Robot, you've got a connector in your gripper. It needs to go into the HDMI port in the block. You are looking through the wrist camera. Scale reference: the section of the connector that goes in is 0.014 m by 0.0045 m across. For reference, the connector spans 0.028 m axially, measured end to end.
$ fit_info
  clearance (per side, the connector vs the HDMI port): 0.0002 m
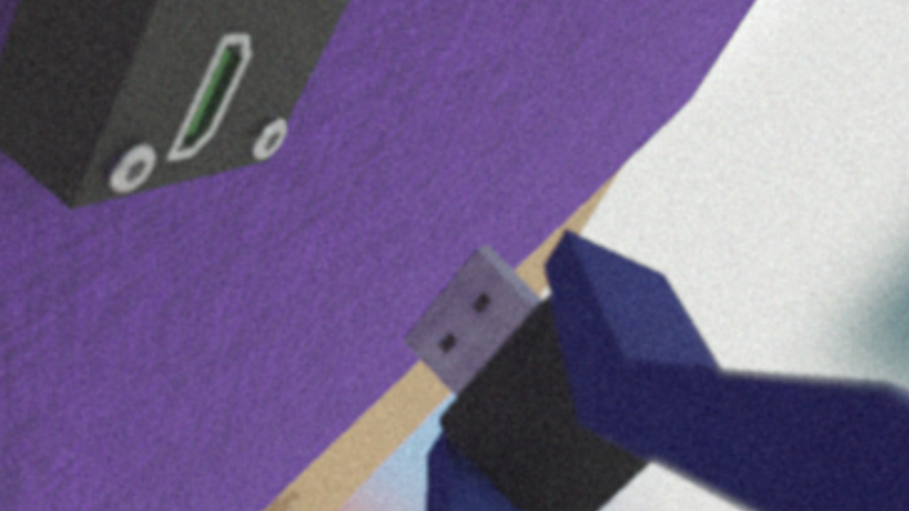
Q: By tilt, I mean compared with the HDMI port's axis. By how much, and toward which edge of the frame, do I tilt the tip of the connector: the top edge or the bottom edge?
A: 7.3° toward the bottom edge
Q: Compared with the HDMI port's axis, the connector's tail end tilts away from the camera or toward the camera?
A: Toward
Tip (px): (447, 291)
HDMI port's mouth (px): (213, 97)
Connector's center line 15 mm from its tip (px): (544, 391)
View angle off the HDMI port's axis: 63.5°
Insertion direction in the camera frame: [-0.76, -0.62, 0.19]
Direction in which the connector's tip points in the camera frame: [-0.67, -0.71, 0.23]
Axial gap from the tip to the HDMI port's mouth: 35.3 mm
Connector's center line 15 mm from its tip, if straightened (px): (557, 378)
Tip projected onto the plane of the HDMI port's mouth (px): (208, 102)
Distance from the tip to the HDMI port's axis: 0.7 mm
